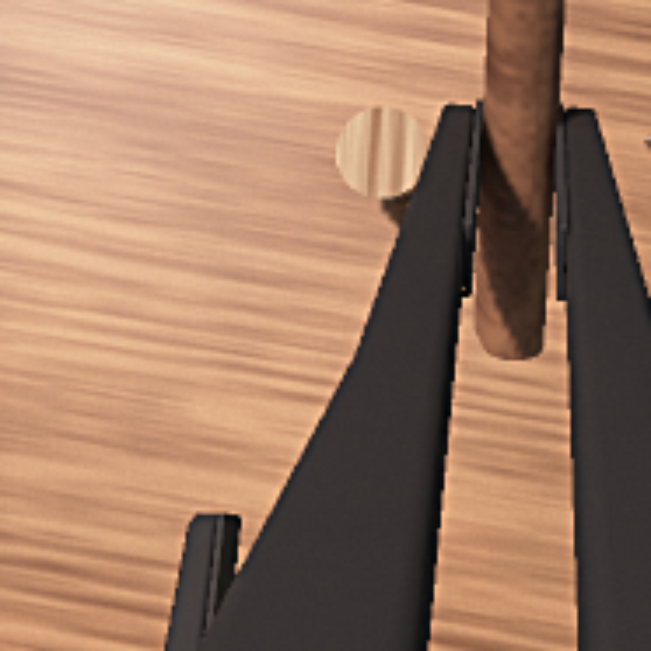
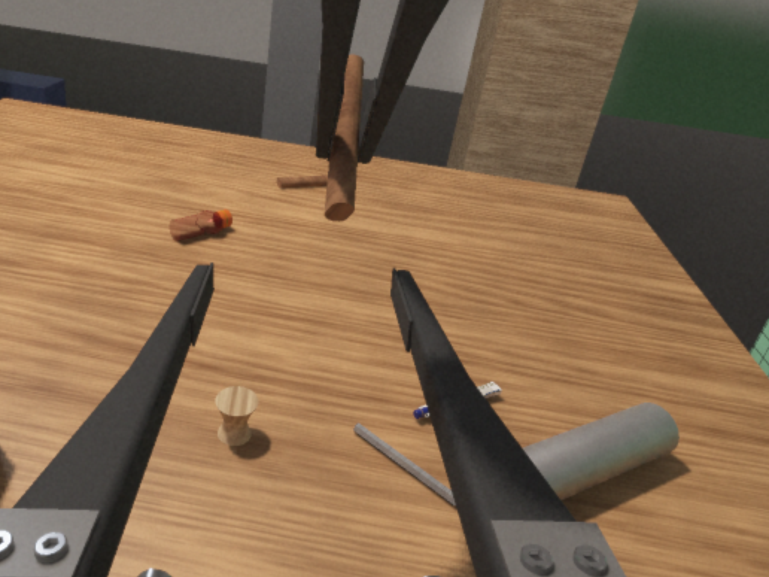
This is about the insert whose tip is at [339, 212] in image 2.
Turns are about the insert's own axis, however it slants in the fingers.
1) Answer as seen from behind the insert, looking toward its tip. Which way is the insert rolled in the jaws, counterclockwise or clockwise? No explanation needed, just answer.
counterclockwise

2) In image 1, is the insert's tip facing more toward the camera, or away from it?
away

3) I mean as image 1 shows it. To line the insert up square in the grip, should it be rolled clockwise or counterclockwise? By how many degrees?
16 degrees clockwise

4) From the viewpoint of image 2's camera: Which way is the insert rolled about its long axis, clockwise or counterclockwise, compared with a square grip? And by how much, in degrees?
16 degrees clockwise

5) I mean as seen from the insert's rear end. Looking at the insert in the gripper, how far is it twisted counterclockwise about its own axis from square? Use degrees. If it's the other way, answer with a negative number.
16
